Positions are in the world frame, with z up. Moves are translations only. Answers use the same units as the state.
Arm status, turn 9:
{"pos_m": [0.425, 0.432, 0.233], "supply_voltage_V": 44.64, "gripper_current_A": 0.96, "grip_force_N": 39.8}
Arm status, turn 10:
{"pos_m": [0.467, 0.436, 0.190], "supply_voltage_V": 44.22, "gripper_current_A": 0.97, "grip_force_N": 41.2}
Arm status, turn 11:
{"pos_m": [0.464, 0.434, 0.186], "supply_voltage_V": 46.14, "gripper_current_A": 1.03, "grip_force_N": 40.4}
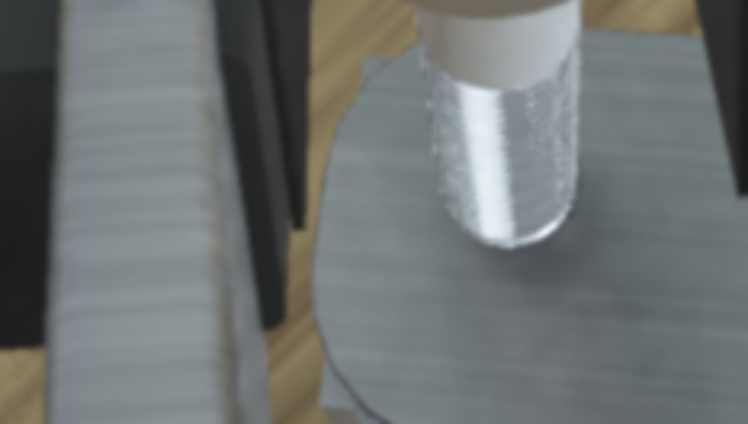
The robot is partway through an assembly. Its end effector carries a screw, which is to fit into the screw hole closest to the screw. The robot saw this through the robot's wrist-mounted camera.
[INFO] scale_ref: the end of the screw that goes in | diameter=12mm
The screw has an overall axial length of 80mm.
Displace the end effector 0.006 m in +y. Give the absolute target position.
[0.464, 0.440, 0.186]
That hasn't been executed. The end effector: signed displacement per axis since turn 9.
[0.039, 0.002, -0.047]
